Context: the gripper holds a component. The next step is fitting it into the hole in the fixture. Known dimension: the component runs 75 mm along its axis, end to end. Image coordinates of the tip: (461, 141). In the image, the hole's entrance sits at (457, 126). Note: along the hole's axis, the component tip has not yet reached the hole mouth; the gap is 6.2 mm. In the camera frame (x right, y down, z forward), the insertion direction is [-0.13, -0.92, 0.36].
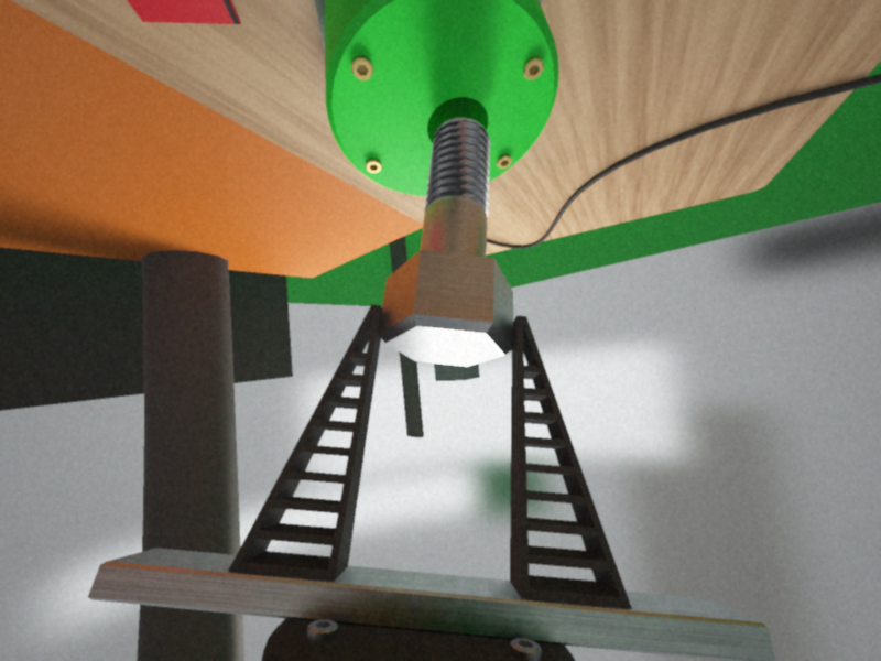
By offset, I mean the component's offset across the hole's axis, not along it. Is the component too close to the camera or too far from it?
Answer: Too far
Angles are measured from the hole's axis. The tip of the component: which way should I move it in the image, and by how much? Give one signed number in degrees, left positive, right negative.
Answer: 11°
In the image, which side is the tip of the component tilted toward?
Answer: Right
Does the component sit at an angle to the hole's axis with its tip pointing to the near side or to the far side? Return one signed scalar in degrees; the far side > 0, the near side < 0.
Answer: +4
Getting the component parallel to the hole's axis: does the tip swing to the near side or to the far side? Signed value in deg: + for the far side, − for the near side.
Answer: -4
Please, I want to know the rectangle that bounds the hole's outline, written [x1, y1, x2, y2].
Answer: [427, 97, 488, 152]
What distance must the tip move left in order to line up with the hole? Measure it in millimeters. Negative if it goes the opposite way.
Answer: +0.2
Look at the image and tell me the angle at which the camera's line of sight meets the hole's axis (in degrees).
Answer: 40°
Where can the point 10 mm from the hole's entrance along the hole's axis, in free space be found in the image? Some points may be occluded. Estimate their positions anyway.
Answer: (462, 148)
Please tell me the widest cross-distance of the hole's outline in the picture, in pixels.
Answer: 63 px
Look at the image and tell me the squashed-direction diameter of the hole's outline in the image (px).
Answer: 53 px
